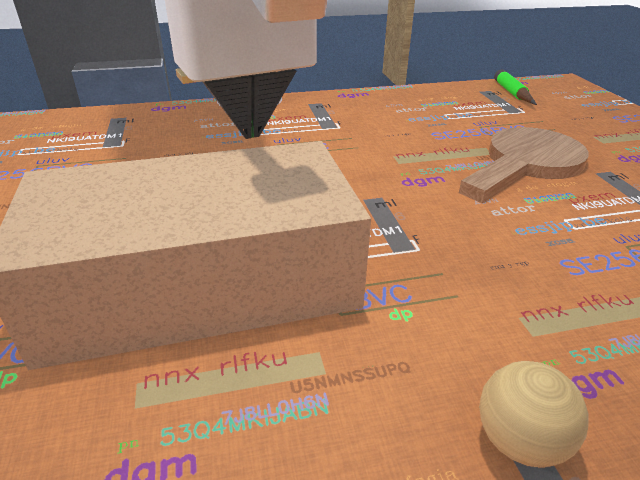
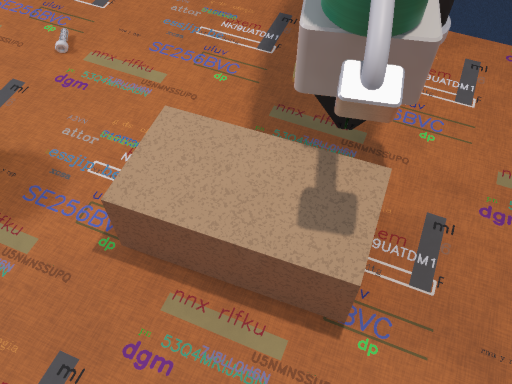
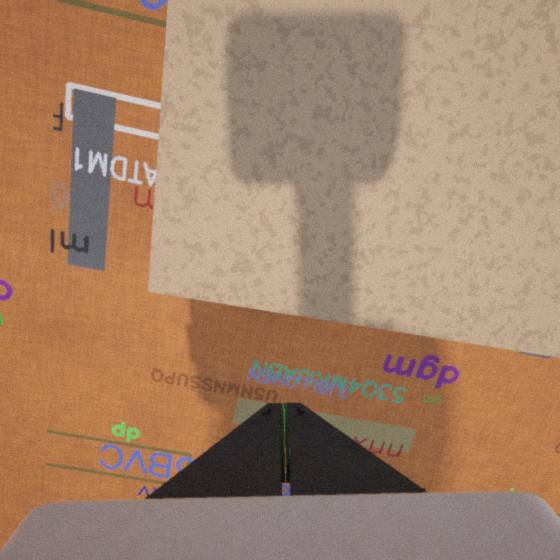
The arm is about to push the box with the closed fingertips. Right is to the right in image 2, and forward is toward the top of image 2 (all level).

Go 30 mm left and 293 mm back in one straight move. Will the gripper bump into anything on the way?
Yes.
